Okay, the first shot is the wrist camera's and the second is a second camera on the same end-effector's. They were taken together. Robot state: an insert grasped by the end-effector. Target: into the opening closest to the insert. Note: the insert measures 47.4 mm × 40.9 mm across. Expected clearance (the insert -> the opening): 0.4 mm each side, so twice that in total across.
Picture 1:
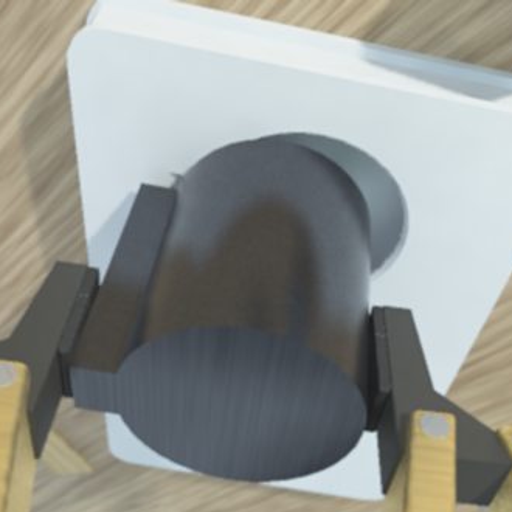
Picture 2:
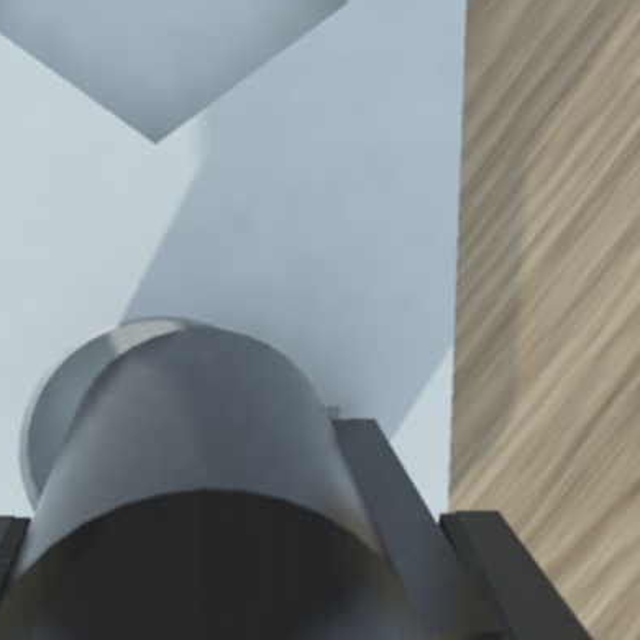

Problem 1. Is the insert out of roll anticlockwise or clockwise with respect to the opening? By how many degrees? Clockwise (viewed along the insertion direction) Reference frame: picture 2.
0°
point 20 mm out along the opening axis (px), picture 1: (294, 292)
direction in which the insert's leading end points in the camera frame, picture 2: [-0.07, -0.17, 0.98]
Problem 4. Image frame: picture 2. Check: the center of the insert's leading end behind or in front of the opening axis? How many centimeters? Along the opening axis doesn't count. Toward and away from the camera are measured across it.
in front, 0.06 cm
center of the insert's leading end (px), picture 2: (201, 456)
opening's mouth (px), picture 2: (160, 452)
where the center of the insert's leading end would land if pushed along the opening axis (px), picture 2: (201, 449)
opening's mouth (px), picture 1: (303, 224)
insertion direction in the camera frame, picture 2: [-0.07, -0.13, 0.99]
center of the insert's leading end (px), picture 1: (272, 227)
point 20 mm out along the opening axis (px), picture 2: (154, 514)
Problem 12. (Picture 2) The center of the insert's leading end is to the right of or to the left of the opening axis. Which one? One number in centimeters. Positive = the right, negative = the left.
0.64
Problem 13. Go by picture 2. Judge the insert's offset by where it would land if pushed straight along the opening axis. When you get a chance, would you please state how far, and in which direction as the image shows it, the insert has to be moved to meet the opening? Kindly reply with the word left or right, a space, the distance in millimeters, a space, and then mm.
left 6.4 mm
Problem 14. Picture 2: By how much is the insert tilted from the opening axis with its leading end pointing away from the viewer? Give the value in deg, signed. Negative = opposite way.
-3
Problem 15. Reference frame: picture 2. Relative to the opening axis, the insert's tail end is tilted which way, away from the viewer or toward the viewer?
away
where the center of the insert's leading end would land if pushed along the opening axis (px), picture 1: (273, 219)
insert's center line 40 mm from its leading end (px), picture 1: (247, 374)
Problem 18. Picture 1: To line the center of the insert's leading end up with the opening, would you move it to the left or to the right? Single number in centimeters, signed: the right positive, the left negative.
0.64
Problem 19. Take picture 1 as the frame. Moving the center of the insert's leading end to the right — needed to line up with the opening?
yes
